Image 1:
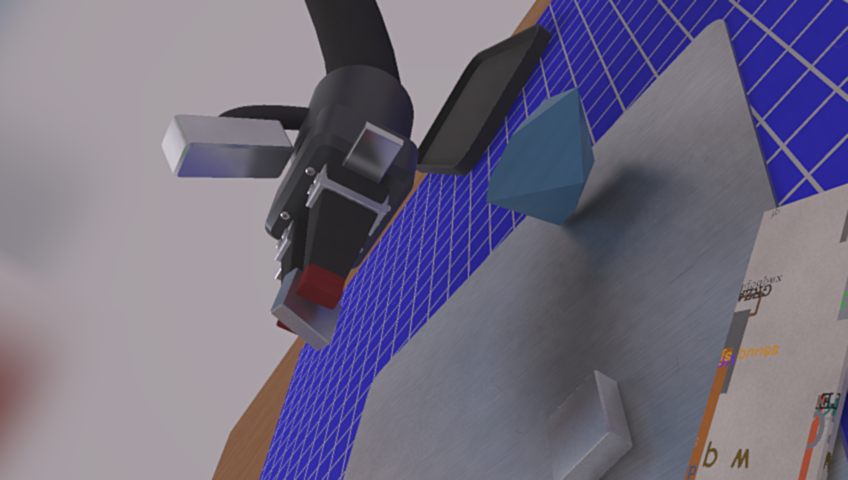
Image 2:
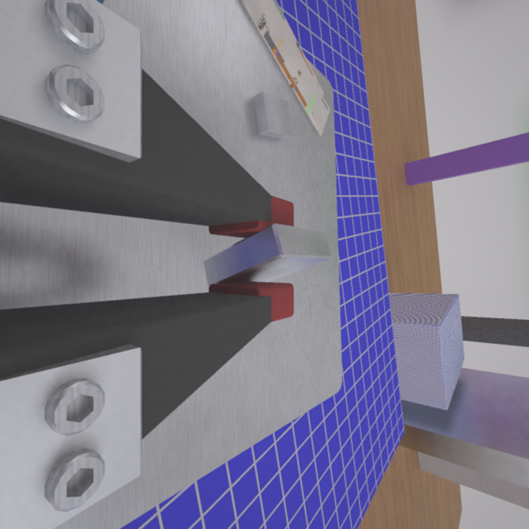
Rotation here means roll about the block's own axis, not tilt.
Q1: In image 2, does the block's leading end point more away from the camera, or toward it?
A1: Away
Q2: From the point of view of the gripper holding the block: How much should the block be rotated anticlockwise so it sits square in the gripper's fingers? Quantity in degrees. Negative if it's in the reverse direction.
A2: -18
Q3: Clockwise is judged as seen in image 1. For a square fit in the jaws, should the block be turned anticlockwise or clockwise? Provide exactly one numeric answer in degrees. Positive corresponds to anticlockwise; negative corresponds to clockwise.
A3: +18
